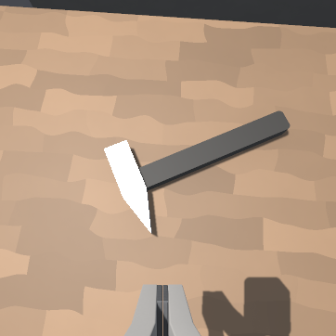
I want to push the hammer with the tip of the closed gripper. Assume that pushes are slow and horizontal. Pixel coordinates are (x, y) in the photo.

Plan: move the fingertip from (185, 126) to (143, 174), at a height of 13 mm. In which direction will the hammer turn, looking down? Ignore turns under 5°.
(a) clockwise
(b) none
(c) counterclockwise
a
